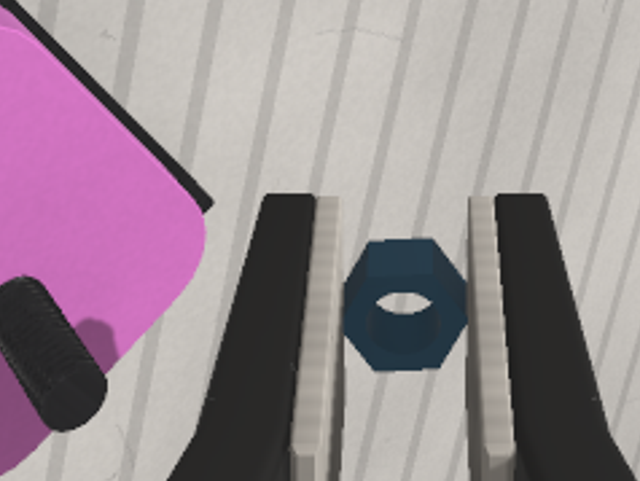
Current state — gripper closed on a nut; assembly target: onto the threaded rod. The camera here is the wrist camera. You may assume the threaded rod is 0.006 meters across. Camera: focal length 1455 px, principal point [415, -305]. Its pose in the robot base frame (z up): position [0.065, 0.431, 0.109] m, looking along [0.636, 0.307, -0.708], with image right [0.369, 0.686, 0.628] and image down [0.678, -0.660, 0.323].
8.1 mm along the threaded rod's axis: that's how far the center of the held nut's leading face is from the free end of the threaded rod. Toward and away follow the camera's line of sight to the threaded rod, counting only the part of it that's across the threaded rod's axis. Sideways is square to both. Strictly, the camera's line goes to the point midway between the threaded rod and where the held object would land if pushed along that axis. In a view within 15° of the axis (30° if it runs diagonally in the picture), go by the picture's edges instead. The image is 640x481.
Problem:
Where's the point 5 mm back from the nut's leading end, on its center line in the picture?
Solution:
[403, 322]

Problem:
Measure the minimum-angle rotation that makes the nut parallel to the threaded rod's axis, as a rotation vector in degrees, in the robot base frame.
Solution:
[-29, 19, -4]

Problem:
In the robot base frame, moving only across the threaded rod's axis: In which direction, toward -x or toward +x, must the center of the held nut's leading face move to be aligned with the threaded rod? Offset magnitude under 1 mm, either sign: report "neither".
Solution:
-x

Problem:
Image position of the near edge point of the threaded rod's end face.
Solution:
[57, 382]

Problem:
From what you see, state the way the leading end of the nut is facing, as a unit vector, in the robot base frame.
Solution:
[0.42, 0.48, -0.77]

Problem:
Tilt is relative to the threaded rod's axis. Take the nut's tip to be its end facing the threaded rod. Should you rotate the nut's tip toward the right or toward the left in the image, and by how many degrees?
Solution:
Toward the left, 30°

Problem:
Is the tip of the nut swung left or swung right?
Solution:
It's swung right.

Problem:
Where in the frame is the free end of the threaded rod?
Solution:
[75, 401]

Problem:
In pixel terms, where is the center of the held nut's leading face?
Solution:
[403, 283]

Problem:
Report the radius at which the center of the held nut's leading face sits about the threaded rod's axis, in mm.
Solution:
27.8 mm
